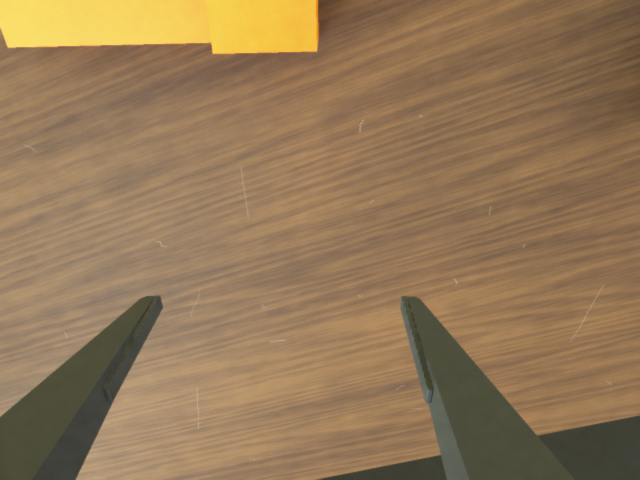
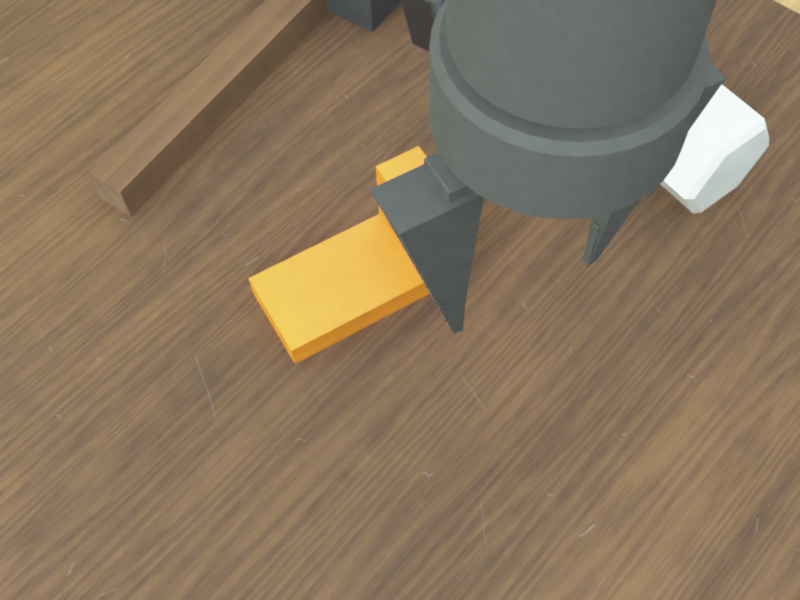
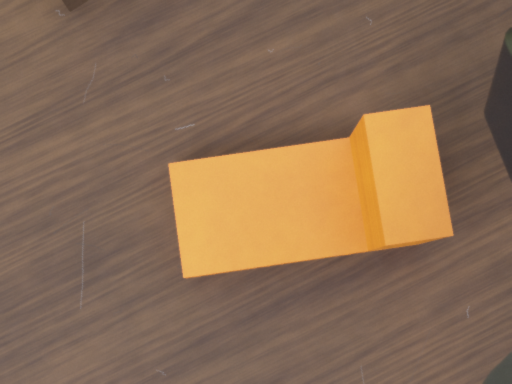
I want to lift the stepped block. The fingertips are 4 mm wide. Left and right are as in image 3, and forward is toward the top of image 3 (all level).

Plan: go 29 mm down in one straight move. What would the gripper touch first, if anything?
Nothing
